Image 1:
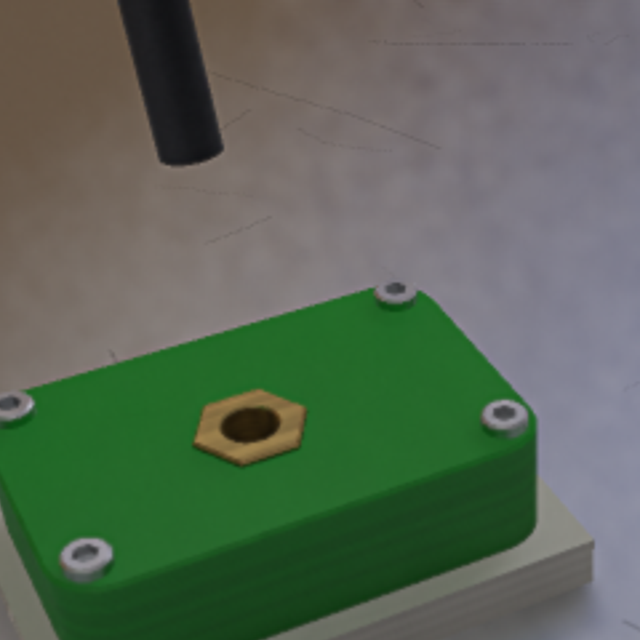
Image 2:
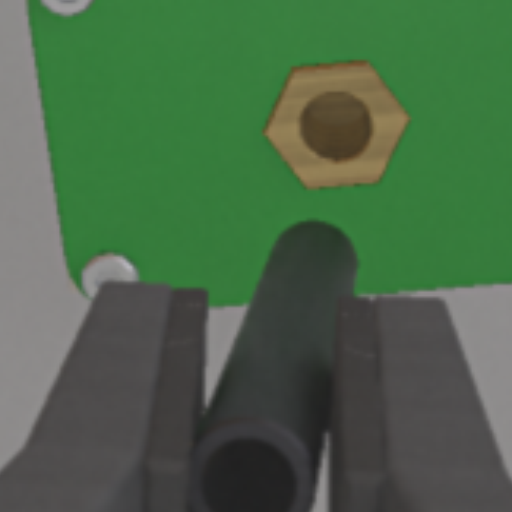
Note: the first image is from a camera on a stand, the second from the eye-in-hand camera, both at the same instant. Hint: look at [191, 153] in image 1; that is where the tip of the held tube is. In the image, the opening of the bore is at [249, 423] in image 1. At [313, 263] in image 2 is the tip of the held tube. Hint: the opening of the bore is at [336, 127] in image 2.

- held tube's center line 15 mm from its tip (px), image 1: [160, 28]
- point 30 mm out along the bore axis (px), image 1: [219, 235]
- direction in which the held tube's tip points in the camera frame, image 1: [0.11, 0.78, 0.62]
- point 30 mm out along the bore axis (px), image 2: [333, 224]
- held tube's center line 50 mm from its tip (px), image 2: [251, 474]
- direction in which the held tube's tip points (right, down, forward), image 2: [0.12, -0.08, 0.99]
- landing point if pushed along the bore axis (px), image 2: [321, 121]
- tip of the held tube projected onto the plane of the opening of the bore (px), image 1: [236, 423]
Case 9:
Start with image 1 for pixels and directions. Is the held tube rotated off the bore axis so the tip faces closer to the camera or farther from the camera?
closer
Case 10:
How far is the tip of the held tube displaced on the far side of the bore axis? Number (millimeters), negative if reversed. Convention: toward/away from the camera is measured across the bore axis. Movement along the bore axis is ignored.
+0.4
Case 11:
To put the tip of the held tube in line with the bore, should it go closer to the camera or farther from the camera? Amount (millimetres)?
closer, 0.4 mm
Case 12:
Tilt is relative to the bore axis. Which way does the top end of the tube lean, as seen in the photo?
Left
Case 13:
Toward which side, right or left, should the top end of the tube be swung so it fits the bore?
right
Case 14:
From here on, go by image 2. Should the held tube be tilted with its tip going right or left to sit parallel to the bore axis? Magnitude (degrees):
left, 3 deg
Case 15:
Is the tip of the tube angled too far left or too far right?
Too far right
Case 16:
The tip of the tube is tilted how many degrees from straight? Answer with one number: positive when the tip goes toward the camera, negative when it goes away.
-8°
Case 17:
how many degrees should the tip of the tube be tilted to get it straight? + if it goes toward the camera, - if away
+8°
